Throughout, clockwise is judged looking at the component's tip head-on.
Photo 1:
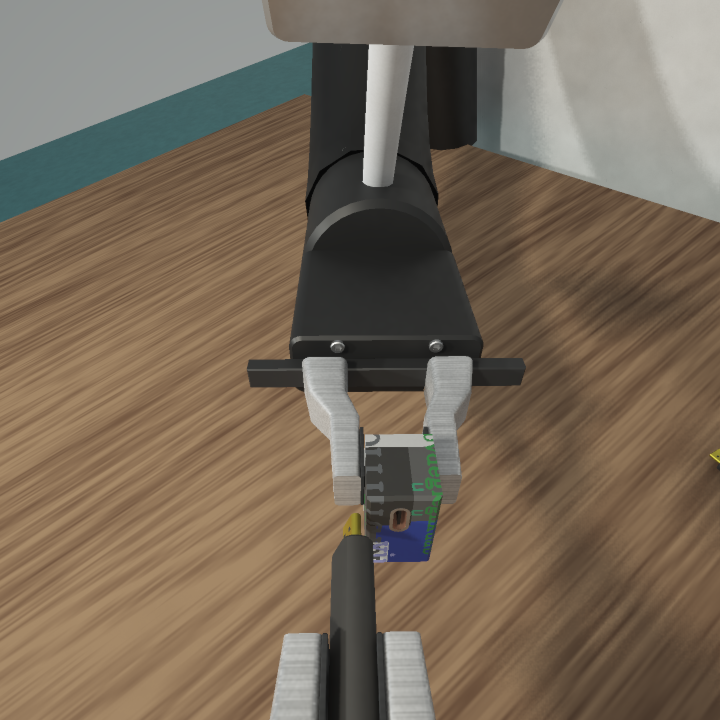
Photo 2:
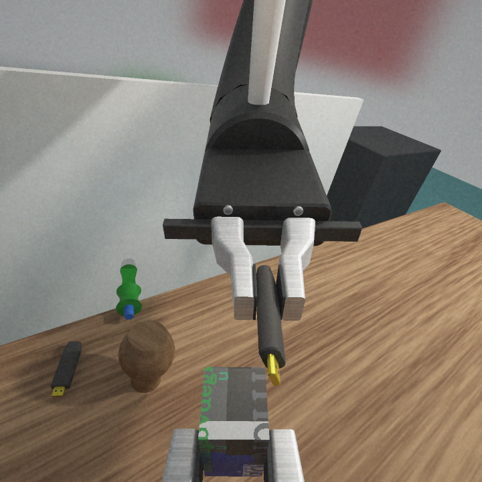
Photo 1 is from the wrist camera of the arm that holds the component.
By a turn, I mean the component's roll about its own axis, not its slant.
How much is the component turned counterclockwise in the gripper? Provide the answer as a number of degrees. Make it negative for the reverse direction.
+19

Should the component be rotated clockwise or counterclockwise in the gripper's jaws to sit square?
clockwise

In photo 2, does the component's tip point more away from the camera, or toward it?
toward
